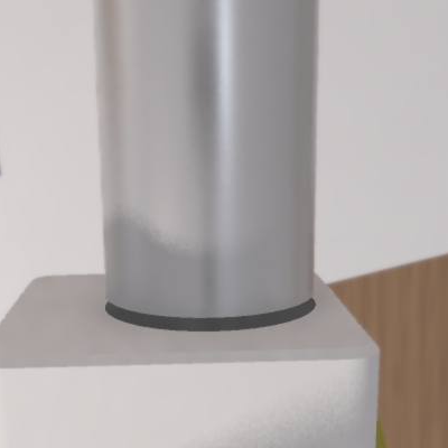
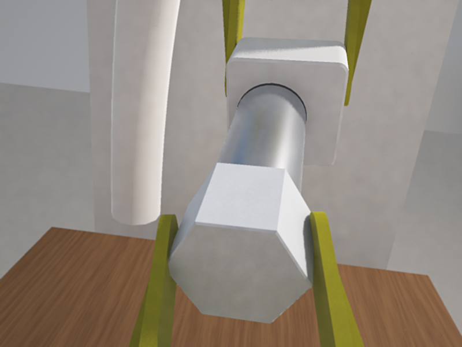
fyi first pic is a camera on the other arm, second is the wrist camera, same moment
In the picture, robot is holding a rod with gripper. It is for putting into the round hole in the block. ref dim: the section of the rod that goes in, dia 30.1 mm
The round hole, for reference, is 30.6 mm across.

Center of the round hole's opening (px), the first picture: (209, 302)
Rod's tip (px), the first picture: (209, 291)
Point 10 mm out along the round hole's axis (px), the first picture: (208, 235)
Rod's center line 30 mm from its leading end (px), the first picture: (205, 75)
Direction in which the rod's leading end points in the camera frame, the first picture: [0.03, 0.96, 0.28]
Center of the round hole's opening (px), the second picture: (271, 116)
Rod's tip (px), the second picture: (270, 118)
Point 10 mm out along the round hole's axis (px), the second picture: (268, 127)
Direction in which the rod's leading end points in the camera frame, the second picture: [0.17, -0.55, 0.82]
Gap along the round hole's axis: 1.8 mm
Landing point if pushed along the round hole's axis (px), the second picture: (271, 116)
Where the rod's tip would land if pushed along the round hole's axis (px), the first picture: (209, 302)
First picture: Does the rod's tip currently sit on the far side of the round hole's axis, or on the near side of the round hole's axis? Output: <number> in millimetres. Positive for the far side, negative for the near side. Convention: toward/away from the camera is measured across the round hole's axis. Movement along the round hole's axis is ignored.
0.0
